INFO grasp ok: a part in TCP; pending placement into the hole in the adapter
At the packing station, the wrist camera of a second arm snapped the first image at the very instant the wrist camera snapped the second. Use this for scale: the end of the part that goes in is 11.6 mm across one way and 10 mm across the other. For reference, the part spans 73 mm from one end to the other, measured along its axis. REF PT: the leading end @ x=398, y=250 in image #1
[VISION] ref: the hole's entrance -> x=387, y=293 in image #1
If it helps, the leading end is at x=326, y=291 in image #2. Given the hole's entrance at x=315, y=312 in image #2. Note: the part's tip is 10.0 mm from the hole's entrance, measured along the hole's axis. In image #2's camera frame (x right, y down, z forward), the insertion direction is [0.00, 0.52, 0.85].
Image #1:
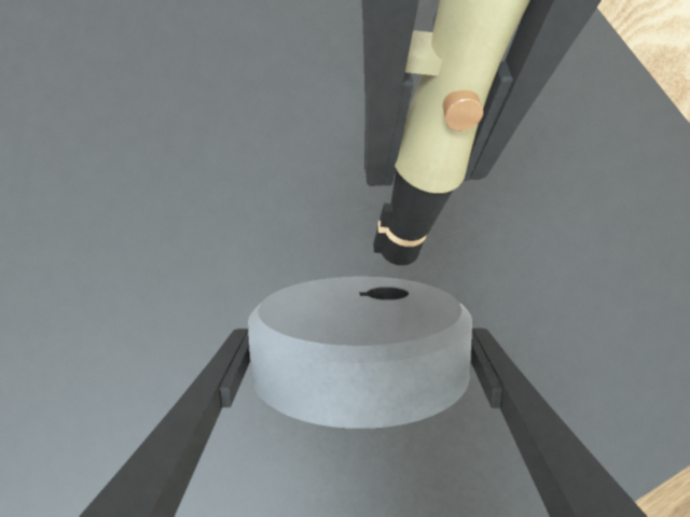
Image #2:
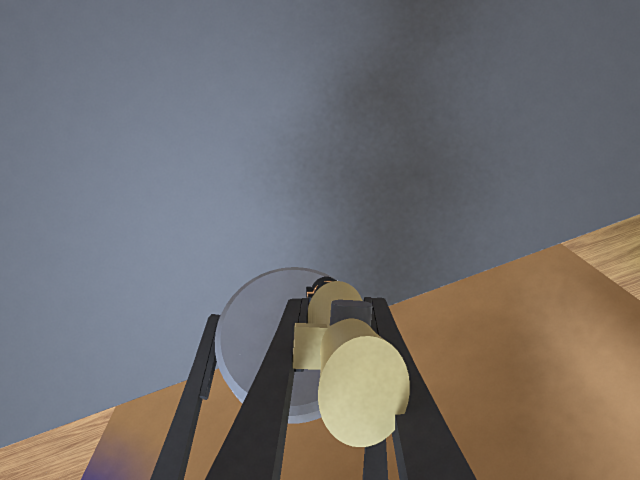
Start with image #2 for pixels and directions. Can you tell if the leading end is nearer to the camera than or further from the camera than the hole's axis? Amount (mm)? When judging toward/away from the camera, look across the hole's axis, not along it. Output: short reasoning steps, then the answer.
Image #2: leading end at x=326, y=291, hole at x=315, y=312
Image #1: leading end at x=398, y=250, hole at x=387, y=293
Let g be the gap along the axis, d the offset away from image #2's camera, and s the offset to the right in image #2
s ≈ 3.5 mm
In image #2 it looks 6.6 mm out along the axis: 0.38 g + 0.92 d - 0.03 s = 6.6
In image #1 it looks 10.7 mm out along the axis: 0.95 g + 0.31 d + 0.06 s = 10.7
Solving: g = 10.0 mm, d = 3.2 mm
Answer: Further, 3.2 mm

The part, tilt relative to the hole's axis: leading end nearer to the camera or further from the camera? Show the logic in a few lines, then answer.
Leading end at x=326, y=291
50 mm back along its center line: x=346, y=344
If it were straight, that would be at x=327, y=199
The difference has a component of 122.7 px nearer to the camera
At about 3.99 px/mm, that's 122.7 / 3.99 = 30.8 mm
Its tail end leans asin(30.8 / 50) = 38° that way, so its leading end points further from the camera
Answer: Further

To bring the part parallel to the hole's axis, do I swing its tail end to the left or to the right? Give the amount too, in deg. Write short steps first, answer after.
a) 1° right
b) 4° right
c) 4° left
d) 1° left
Leading end at x=326, y=291
50 mm back along its center line: x=346, y=344
If it were straight, that would be at x=327, y=199
The difference has a component of 16.3 px to the right
At about 4.49 px/mm, that's 16.3 / 4.49 = 3.6 mm
Its tail end leans asin(3.6 / 50) = 4° that way, so its leading end points to the left
Answer: c

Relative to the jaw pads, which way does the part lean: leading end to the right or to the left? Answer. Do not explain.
Left
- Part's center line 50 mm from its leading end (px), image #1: x=459, y=68
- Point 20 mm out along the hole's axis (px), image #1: x=387, y=213
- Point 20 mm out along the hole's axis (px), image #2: x=314, y=286
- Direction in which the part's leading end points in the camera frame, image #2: [-0.07, -0.12, 0.99]
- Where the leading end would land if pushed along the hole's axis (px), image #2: x=325, y=303
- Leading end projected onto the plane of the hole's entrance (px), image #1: x=398, y=288

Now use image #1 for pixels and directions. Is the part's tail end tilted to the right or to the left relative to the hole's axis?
Right
